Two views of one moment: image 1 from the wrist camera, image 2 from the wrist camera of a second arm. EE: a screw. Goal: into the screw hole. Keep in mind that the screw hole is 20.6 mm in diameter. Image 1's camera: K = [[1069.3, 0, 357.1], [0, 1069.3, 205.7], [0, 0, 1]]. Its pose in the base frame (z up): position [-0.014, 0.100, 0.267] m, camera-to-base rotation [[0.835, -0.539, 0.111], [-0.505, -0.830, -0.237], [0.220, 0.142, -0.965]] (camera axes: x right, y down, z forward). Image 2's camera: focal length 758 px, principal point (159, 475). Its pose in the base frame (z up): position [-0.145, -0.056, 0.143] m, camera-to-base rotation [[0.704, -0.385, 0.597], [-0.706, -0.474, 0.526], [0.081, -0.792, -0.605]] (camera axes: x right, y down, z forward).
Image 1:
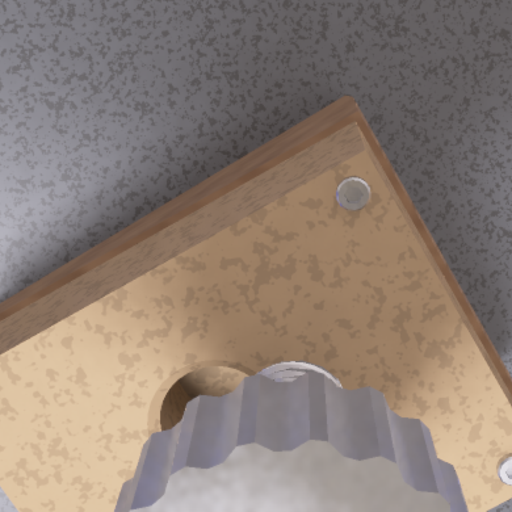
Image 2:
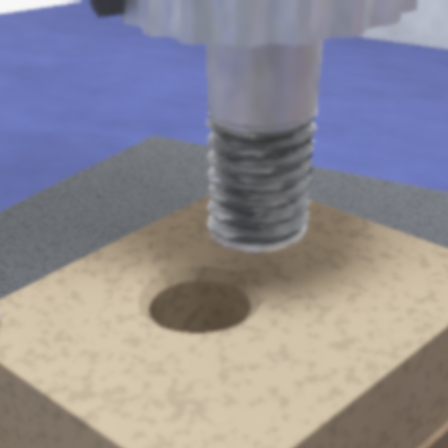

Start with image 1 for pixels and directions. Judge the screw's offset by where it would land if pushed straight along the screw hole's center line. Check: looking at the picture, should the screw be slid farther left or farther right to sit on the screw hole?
Farther left
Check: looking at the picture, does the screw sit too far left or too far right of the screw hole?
Too far right
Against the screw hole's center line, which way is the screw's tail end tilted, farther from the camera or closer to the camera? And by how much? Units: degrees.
0°
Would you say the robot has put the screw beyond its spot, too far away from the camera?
No
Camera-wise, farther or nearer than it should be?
Nearer
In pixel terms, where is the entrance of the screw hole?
(215, 423)
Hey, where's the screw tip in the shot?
(293, 411)
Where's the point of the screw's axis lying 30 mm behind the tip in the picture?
(292, 499)
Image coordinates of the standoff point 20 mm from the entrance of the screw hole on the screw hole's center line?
(206, 476)
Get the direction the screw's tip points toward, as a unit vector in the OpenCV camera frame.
[-0.06, -0.24, 0.97]
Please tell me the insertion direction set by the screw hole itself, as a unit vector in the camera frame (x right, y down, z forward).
[-0.06, -0.24, 0.97]
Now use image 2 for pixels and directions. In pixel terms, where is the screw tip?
(257, 230)
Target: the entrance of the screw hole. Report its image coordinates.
(199, 298)
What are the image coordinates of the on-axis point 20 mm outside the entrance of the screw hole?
(197, 202)
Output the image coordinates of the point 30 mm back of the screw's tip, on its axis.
(263, 67)
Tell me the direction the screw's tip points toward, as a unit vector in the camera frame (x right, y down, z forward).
[0.06, 0.71, 0.71]
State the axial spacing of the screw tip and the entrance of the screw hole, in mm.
9.0 mm
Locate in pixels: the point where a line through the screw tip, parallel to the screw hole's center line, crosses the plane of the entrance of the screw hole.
(255, 270)
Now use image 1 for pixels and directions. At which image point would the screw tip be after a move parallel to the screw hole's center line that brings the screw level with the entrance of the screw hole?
(293, 390)
